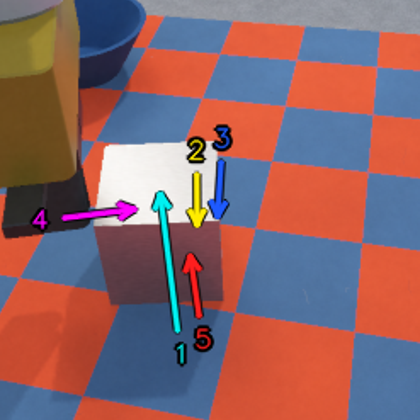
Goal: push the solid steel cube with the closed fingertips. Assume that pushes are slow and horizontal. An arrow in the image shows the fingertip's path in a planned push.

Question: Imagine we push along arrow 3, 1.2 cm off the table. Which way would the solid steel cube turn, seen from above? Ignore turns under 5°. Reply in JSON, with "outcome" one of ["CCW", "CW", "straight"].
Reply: {"outcome": "CW"}
